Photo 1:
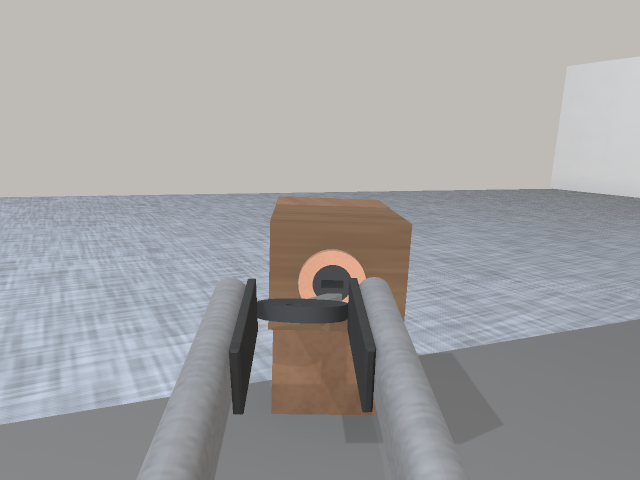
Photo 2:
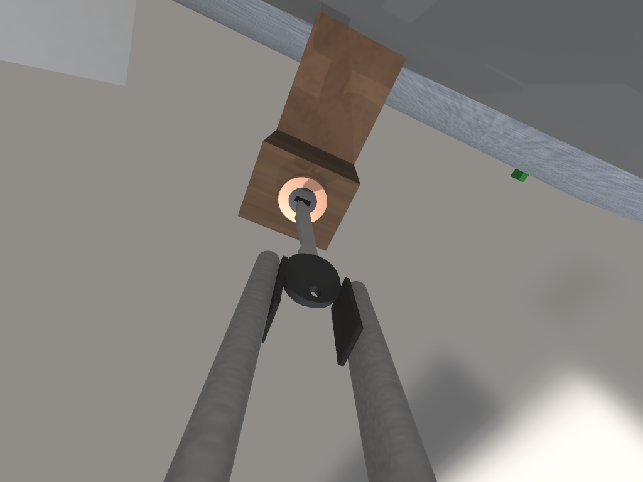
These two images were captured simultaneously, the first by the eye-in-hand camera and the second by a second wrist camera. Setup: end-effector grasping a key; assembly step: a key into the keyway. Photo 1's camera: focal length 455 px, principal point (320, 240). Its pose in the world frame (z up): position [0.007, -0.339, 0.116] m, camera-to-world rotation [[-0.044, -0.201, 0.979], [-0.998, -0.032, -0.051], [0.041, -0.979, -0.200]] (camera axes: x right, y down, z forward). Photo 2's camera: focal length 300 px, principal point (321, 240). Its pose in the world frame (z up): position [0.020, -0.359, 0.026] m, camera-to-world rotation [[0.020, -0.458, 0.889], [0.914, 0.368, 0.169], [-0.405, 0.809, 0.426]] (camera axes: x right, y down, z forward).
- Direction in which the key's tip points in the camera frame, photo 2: [-0.15, -0.72, 0.67]
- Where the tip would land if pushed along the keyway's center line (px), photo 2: (301, 196)
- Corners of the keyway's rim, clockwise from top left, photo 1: (321, 279), (343, 280), (343, 288), (321, 287)
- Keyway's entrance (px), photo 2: (302, 201)
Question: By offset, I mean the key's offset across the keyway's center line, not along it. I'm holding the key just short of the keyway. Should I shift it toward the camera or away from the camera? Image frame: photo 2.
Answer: I should shift it away from the camera.
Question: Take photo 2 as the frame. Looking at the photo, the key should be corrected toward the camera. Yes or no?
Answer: No
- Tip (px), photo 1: (338, 297)
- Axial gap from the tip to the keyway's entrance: 8 mm
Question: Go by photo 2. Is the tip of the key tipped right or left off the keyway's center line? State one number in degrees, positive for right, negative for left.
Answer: -14
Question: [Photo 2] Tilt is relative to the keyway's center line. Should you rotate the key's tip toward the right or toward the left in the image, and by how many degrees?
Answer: Toward the right, 14°
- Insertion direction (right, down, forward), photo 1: [-0.04, -0.20, 0.98]
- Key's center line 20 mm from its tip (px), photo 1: (323, 302)
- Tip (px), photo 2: (299, 203)
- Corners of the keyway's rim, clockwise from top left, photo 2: (296, 195), (311, 201), (308, 206), (294, 200)
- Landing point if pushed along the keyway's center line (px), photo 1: (336, 289)
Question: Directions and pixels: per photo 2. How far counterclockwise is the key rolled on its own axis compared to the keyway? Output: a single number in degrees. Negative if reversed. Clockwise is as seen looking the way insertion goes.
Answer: 2
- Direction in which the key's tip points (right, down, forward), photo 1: [0.24, 0.05, 0.97]
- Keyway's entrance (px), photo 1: (332, 284)
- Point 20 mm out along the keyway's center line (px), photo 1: (337, 305)
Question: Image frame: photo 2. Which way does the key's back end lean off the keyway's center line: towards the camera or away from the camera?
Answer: Away
